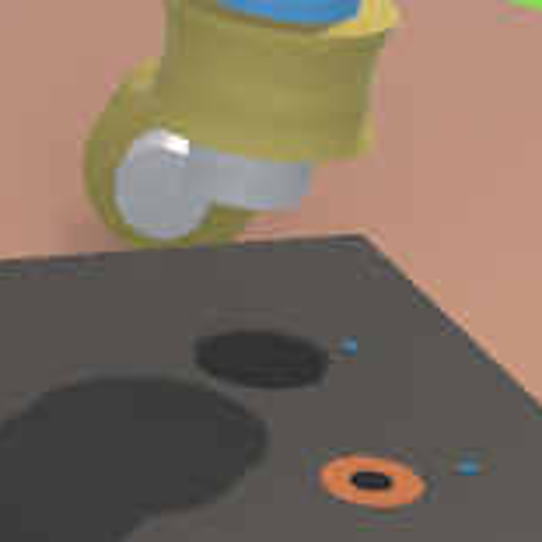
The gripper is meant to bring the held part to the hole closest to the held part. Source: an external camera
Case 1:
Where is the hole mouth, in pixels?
(260, 357)
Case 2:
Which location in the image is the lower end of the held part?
(244, 187)
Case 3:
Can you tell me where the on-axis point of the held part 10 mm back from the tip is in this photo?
(263, 84)
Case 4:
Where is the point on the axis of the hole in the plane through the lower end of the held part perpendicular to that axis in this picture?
(284, 167)
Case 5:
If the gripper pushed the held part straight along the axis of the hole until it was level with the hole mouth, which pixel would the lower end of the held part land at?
(221, 379)
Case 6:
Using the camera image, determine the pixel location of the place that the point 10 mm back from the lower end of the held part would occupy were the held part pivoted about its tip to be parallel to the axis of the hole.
(256, 84)
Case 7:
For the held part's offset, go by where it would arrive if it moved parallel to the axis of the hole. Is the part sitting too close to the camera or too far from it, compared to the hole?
Too close
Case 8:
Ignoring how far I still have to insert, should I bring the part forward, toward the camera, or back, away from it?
I should bring it back.
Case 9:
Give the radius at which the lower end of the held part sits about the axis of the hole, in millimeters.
7
